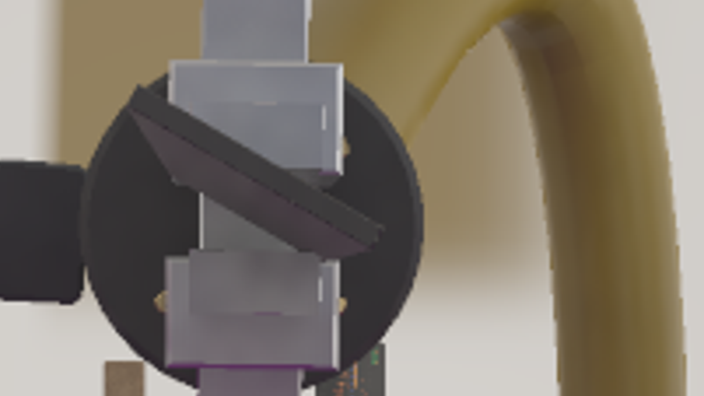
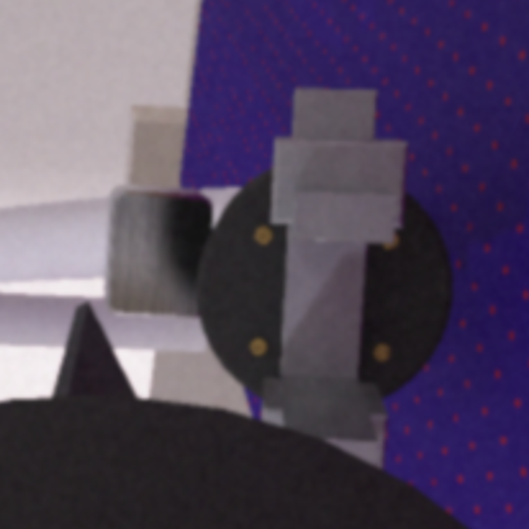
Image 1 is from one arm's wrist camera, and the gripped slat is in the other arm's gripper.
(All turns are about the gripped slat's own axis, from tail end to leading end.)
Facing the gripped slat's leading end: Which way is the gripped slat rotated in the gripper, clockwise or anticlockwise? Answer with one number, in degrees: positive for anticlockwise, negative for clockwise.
-29
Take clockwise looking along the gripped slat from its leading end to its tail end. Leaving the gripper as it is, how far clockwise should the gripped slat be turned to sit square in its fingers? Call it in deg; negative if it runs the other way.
-29
